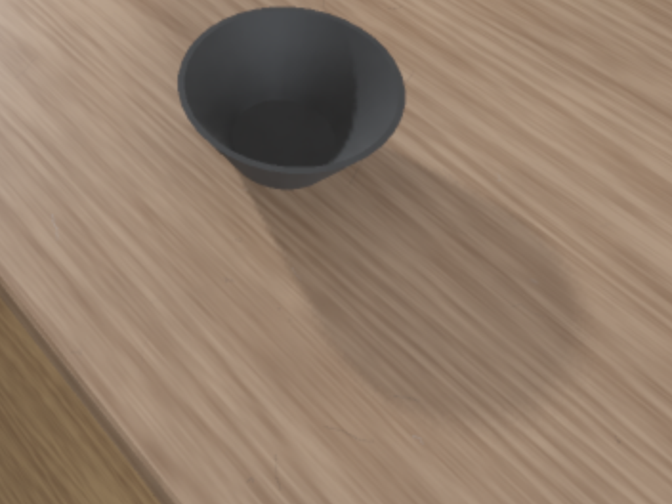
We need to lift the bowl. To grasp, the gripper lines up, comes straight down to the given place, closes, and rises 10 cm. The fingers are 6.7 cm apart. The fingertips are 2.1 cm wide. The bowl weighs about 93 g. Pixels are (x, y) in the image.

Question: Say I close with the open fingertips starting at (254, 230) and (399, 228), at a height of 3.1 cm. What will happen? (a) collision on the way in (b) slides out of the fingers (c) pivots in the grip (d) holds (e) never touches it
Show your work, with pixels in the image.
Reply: Way in: clear.
Between the pads: nothing. They close 0.9 cm to the side of it.
Answer: e
